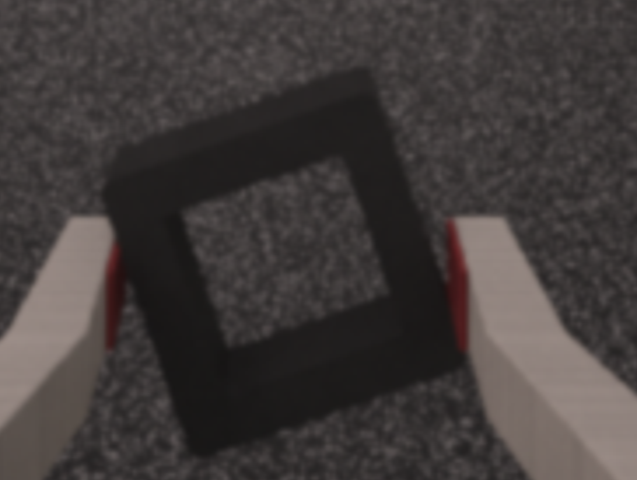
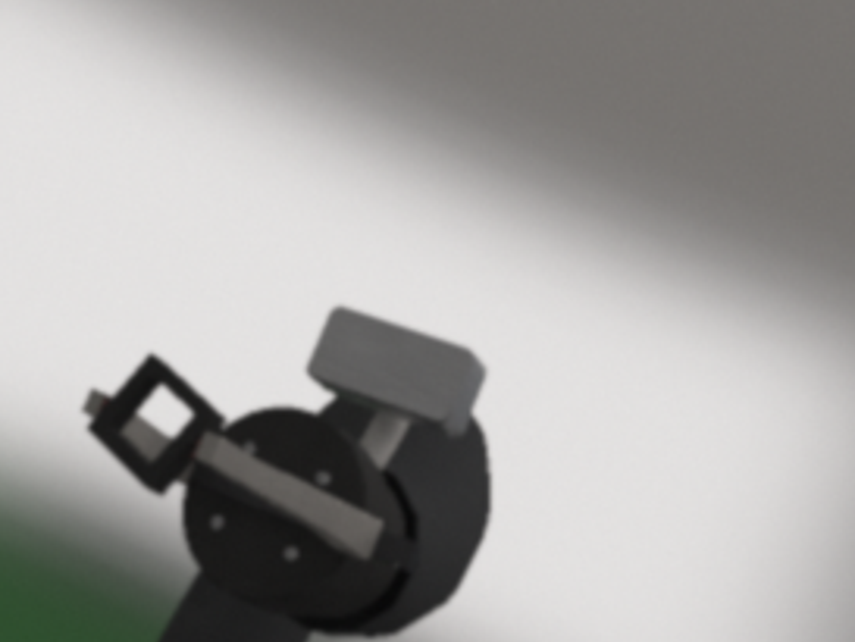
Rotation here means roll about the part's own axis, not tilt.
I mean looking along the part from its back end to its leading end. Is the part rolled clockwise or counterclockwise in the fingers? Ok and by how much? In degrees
counterclockwise, 19°
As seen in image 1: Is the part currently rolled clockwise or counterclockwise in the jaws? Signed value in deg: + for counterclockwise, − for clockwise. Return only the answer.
19
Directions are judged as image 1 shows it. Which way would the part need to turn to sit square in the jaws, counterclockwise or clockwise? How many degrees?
clockwise, 19°
